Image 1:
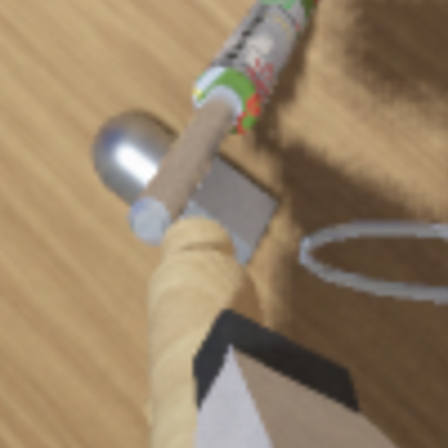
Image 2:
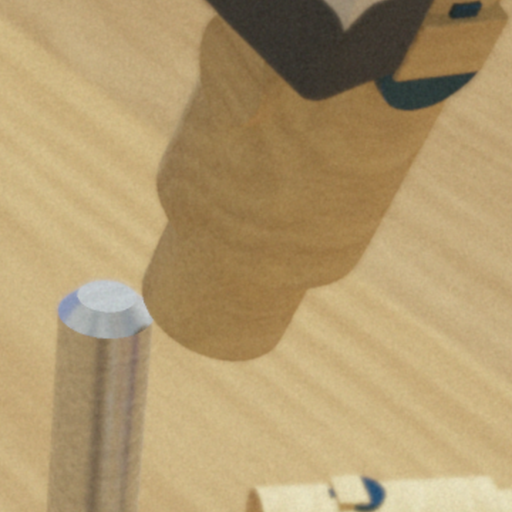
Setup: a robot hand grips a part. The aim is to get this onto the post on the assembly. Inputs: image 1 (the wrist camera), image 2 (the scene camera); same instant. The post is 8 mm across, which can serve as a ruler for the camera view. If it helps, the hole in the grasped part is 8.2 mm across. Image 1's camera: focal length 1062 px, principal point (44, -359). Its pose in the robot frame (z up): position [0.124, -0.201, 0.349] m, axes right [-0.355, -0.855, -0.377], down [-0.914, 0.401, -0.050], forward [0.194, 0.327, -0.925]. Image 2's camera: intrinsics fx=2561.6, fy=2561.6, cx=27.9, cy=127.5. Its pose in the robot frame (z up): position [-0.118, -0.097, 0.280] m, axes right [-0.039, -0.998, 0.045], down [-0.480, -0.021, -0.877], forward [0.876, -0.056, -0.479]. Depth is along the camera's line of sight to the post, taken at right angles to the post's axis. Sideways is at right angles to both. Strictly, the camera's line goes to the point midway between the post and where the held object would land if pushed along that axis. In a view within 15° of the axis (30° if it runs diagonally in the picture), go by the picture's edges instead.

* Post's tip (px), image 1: (147, 225)
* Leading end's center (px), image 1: (197, 250)
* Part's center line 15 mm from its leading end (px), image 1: (204, 315)
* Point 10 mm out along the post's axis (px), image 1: (130, 253)
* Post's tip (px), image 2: (106, 296)
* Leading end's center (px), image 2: (212, 305)
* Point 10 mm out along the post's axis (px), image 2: (114, 191)
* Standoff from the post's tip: 2 mm
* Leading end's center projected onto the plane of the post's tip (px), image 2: (210, 329)
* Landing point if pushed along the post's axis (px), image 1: (200, 243)
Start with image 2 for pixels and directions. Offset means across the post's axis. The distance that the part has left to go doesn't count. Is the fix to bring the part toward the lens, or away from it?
Away from the lens, 4 mm.
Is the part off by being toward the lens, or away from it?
Toward the lens, 4 mm.
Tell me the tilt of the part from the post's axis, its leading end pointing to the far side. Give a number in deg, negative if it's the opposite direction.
13
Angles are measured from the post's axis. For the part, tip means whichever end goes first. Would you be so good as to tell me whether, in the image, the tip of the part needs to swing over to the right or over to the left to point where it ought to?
It needs to swing 15° over to the right.
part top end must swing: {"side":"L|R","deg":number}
{"side":"L","deg":15}
